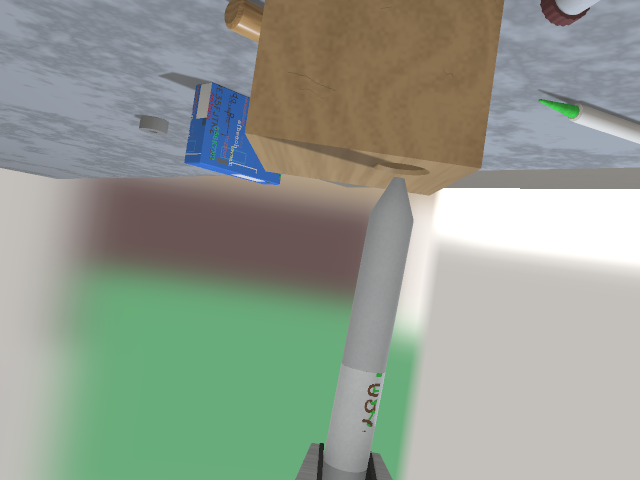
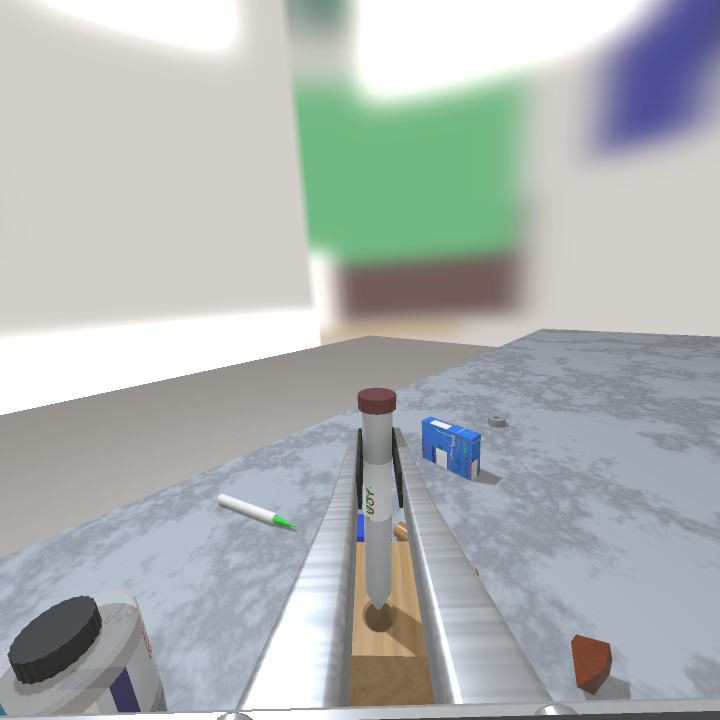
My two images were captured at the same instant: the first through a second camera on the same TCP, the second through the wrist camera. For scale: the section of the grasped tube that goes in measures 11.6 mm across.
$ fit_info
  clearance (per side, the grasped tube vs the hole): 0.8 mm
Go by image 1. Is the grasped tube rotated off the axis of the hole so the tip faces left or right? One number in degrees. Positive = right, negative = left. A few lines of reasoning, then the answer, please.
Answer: Tip at [399, 178]
50 mm back along its center line: [363, 364]
If it were straight, that would be at [372, 366]
The difference has a component of 8.7 px left
At about 3.85 px/mm, that's 8.7 / 3.85 = 2.3 mm
Its rear end leans asin(2.3 / 50) = 3° that way, so its tip points right
Final answer: 3

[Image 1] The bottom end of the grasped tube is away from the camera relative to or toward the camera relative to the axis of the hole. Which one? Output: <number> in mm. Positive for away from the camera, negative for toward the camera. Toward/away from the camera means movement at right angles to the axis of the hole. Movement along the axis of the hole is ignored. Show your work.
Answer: Image 1: tip at [399, 178], hole at [400, 169]
Image 2: tip at [378, 606], hole at [379, 614]
Let g be the gap along the axis, d the offset away from image 1's camera, and s the offset to the right in image 1
s ≈ 0.1 mm
In image 1 it looks 2.4 mm out along the axis: 0.98 g + 0.18 d = 2.4
In image 2 it looks 2.7 mm out along the axis: 0.6 g + 0.8 d - 0.05 s = 2.7
Solving: g = 2.1 mm, d = 1.8 mm
Final answer: 1.8

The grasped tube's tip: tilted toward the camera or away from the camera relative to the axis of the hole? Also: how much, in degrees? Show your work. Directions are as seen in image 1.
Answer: Tip at [399, 178]
50 mm back along its center line: [363, 364]
If it were straight, that would be at [372, 366]
The difference has a component of 0.0 px toward the camera
At about 0.7 px/mm, that's 0.0 / 0.7 = 0.0 mm
Its rear end leans asin(0.0 / 50) = 0° that way
Final answer: 0°
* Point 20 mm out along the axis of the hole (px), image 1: [389, 244]
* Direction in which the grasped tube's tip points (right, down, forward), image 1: [0.19, -0.98, 0.03]
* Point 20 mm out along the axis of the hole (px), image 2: [377, 578]
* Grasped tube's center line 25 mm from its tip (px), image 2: [378, 561]
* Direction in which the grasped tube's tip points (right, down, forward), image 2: [0.02, 0.97, 0.23]
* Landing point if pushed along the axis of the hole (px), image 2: [378, 609]
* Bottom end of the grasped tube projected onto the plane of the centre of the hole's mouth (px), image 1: [400, 170]
